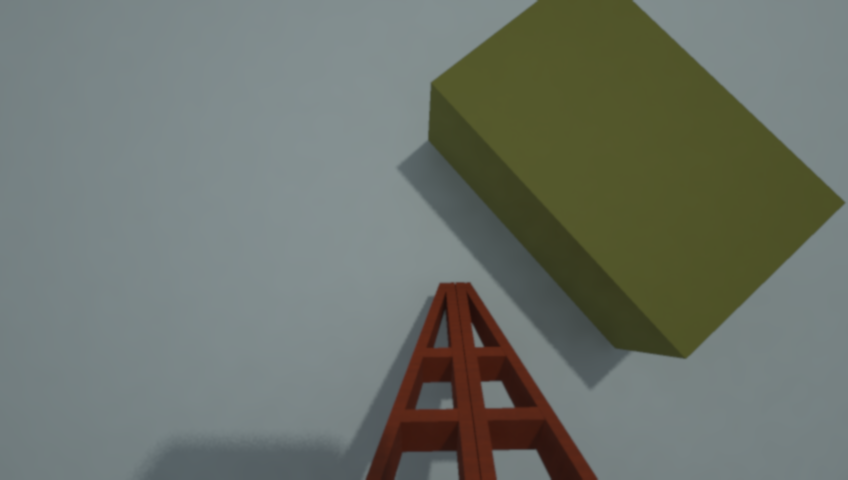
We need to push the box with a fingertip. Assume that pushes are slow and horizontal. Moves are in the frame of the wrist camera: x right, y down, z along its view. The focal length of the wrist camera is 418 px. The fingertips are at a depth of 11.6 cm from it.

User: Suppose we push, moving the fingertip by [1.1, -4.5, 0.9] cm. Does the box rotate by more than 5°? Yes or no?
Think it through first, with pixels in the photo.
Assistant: The push goes from [454, 291] to [488, 137].
In the photo, it goes mostly up.
The center of mass is at [603, 166]. Projected to the push's height, it's at [589, 177].
The push's line passes left of the center of mass.
Pushing up, left of the center of mass, turns it clockwise.
Answer: Yes

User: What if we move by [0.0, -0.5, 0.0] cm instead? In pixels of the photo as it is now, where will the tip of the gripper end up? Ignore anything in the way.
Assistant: [454, 272]
